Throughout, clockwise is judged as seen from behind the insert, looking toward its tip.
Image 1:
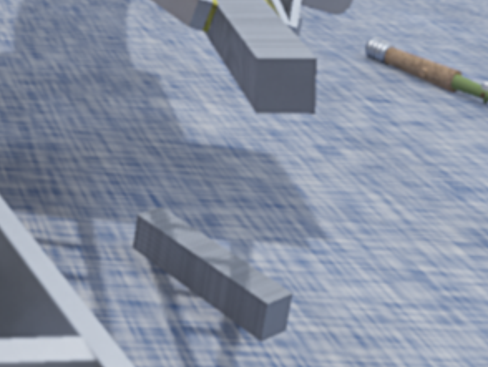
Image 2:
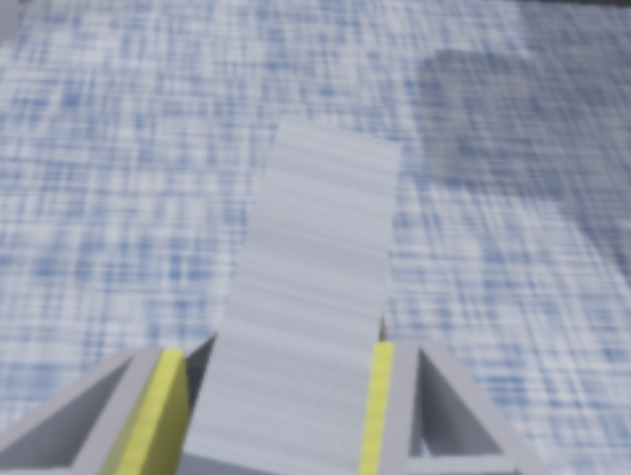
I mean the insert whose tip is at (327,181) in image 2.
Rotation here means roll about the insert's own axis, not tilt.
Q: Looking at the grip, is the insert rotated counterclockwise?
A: no
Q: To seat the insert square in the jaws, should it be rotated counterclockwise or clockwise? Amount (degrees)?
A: counterclockwise, 18°
